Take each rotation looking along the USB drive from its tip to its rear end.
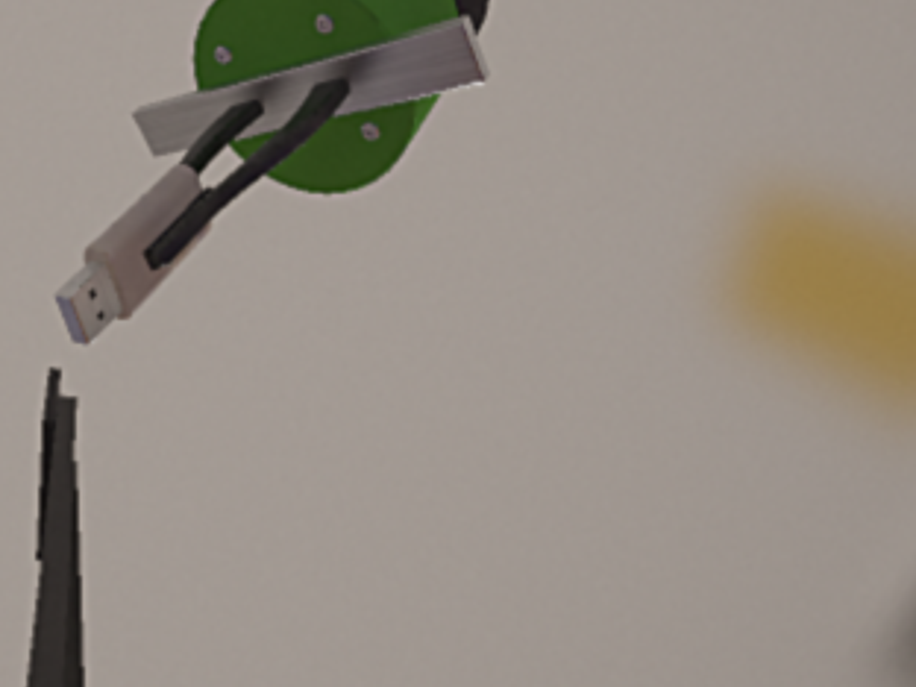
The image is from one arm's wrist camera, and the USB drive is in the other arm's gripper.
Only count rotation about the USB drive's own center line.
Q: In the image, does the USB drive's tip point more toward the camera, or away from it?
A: toward

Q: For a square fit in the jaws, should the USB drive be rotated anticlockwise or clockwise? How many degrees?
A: 11° anticlockwise
